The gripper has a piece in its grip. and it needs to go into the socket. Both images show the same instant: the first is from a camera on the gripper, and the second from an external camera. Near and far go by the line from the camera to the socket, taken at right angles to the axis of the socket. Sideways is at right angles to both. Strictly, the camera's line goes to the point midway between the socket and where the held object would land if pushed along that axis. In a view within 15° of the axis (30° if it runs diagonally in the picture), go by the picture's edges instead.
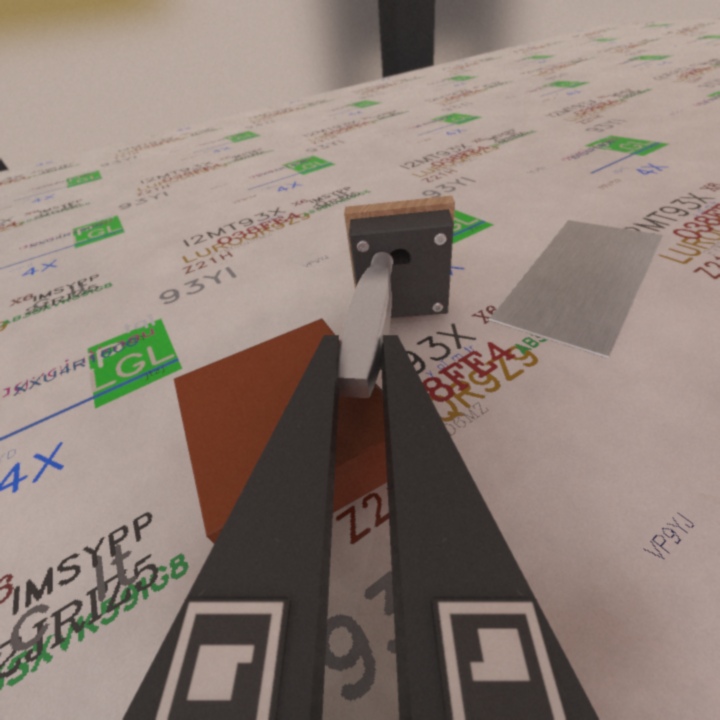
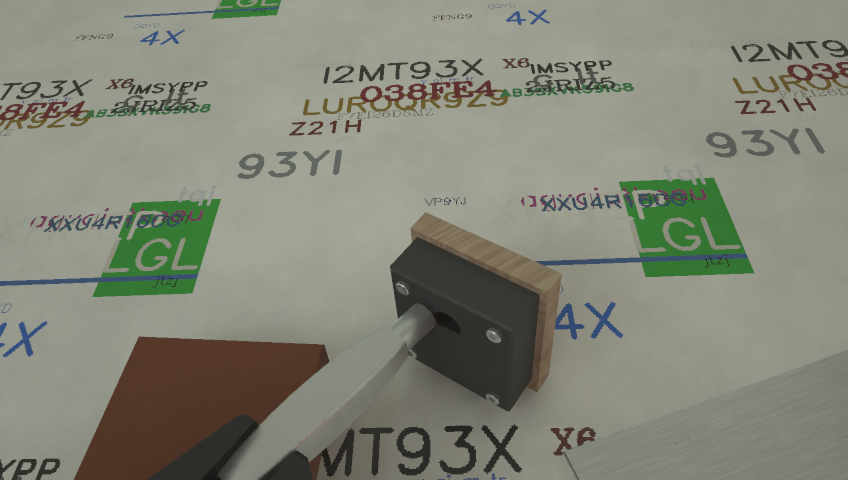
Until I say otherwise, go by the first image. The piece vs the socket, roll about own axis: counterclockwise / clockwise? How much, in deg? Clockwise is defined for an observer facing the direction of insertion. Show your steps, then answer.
Across its tip, its midline runs from (372, 261) to (392, 261)
Matched to the socket, that would run from (372, 261) to (392, 260)
So it's rolled about 0°
Answer: 0°

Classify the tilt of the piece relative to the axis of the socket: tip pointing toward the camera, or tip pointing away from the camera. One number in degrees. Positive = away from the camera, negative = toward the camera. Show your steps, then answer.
If it were straight, the piece would be seen about 29° from end-on
It's seen about 30° from end-on
Its back end leans 30 - 29 = 1° away from the camera, so its tip points toward the camera
Answer: -1

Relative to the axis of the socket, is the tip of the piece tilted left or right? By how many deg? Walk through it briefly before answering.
Tip at (382, 261)
50 mm back along its center line: (365, 335)
If it were straight, that would be at (384, 335)
The difference has a component of 19.4 px left
At about 2.93 px/mm, that's 19.4 / 2.93 = 6.6 mm
Its back end leans asin(6.6 / 50) = 8° that way, so its tip points right
Answer: right, 8°

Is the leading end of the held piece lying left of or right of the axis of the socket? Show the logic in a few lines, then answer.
Tip at (382, 261), socket at (399, 259)
Gap along the axis ≈ 0.7 mm
Pushed straight in, it lands at (382, 260)
Its miss has a component of 16.9 px left
Scale that way ≈ 2.3 px/mm
Offset = 16.9 / 2.3 = 7.3 mm
Answer: left

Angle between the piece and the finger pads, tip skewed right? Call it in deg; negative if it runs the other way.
9
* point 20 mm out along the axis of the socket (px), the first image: (401, 284)
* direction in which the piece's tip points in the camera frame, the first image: [0.16, -0.70, 0.69]
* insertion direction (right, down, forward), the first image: [0.03, -0.70, 0.71]
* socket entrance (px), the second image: (446, 324)
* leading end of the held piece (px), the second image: (425, 314)
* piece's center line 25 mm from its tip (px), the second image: (367, 367)
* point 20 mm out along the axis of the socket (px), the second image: (407, 371)
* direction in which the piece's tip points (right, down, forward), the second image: [0.68, -0.57, 0.47]
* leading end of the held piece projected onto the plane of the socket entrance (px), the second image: (426, 313)

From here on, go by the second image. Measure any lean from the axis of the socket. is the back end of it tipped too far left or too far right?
left

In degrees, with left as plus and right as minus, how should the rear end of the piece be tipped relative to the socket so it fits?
-7°
